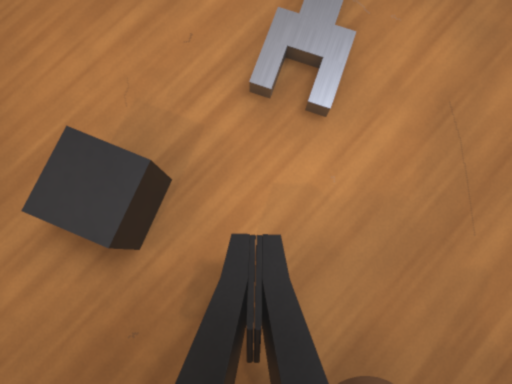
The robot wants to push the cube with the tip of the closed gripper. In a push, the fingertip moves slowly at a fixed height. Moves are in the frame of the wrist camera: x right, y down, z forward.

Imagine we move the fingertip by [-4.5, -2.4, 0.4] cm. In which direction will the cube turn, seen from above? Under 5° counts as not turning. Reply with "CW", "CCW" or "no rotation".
CCW

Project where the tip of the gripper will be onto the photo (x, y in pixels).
[124, 184]

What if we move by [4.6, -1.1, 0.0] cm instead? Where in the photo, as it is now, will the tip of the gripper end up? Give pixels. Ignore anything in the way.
[395, 221]

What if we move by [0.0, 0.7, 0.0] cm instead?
[255, 275]
